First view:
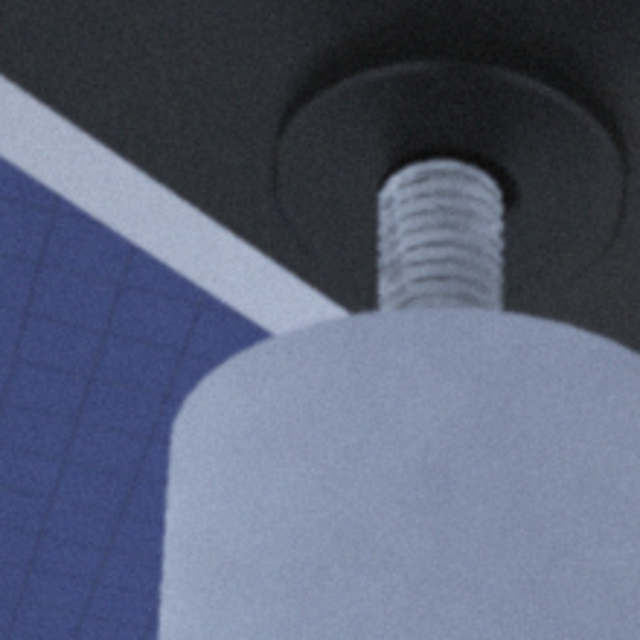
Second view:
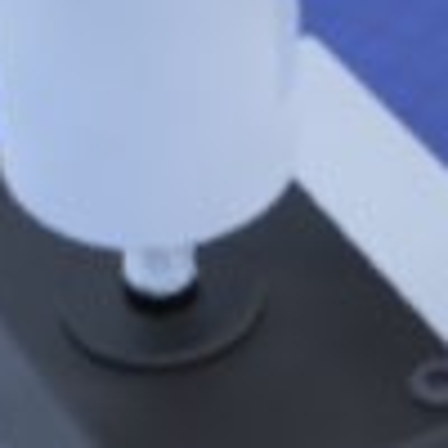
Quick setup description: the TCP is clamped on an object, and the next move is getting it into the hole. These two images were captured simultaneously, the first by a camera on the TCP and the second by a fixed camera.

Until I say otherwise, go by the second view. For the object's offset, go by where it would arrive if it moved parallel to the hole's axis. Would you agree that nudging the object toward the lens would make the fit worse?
No
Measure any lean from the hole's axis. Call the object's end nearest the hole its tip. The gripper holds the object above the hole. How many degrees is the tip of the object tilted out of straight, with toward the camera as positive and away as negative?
-6°
